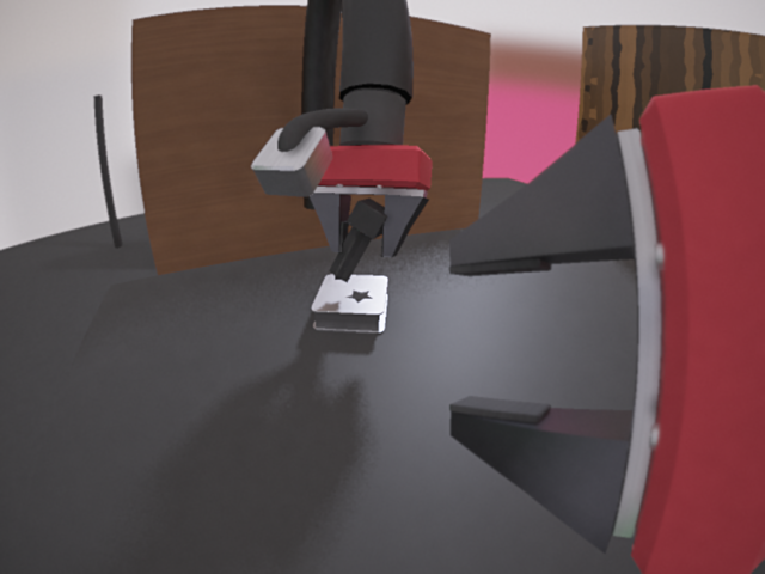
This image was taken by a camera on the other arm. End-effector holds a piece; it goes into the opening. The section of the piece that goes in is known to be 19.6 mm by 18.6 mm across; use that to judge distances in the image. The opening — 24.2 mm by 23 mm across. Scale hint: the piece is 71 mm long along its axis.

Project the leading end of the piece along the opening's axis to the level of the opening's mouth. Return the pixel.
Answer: (340, 293)
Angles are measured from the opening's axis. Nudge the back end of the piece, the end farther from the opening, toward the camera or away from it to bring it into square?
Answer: Away from it
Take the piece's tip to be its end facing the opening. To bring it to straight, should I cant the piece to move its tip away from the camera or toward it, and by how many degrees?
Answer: Tip toward the camera, 4°
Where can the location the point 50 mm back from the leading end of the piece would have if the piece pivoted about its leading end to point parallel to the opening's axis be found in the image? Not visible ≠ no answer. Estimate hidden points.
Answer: (337, 221)
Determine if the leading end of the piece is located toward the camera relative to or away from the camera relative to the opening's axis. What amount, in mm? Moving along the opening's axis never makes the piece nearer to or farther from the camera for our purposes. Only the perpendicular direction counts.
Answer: Hard to tell from this view: probably between 1.0 mm away and 11.0 mm away. A closer look or another angle would help.
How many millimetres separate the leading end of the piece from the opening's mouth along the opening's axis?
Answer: 17.4 mm
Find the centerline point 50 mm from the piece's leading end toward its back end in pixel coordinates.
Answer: (365, 228)
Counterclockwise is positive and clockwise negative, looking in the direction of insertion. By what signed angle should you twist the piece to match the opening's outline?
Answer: +15°
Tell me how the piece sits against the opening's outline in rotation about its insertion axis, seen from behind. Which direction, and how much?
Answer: Clockwise, 15 degrees
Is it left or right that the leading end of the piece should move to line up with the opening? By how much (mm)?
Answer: right, 17.3 mm
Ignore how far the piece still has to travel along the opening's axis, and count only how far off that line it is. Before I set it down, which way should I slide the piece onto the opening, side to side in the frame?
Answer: Right
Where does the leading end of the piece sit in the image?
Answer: (339, 276)
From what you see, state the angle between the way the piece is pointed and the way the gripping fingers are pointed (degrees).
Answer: 30°
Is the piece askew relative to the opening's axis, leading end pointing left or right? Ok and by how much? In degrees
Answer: left, 27°
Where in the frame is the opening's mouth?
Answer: (359, 295)
